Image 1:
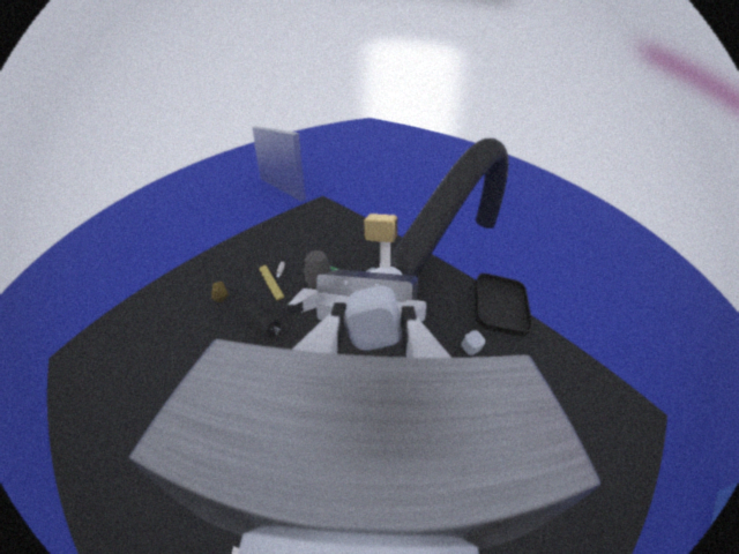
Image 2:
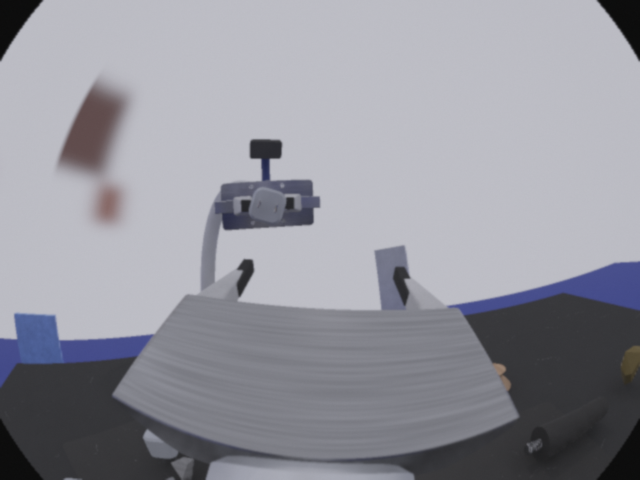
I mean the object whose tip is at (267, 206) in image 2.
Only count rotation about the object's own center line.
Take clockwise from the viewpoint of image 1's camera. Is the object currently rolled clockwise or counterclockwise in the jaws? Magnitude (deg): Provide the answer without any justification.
19° counterclockwise
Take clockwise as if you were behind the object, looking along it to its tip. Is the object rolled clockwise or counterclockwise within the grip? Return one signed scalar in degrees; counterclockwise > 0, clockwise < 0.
19
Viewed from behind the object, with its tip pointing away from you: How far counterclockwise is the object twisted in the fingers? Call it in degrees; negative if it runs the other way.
19
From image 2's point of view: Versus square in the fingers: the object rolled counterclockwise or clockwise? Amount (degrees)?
19° clockwise
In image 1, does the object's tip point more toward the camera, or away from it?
away
